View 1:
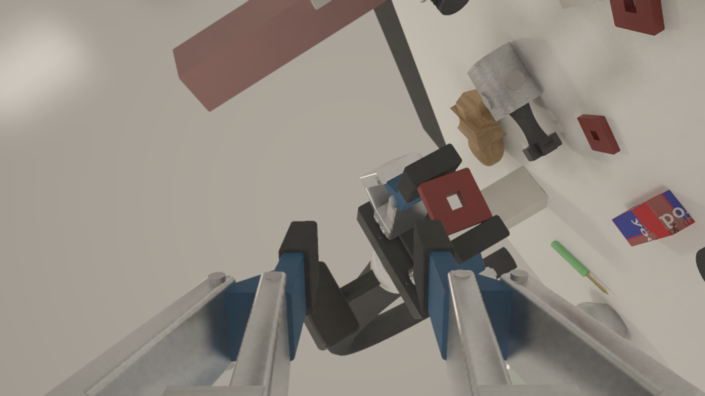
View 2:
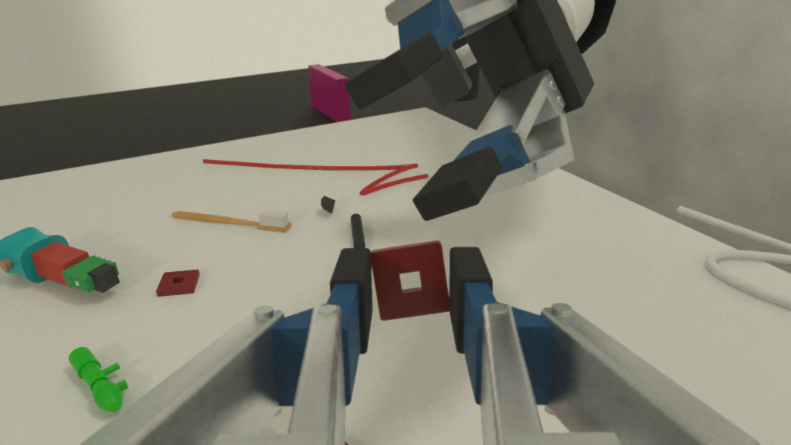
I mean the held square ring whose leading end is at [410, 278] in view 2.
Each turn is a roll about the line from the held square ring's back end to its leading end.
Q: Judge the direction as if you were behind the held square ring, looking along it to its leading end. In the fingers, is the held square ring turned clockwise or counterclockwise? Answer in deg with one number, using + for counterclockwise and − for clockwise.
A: 8
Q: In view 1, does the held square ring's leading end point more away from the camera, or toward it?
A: Toward
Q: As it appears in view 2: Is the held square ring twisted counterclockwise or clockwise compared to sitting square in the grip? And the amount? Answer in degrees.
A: Counterclockwise, 8°
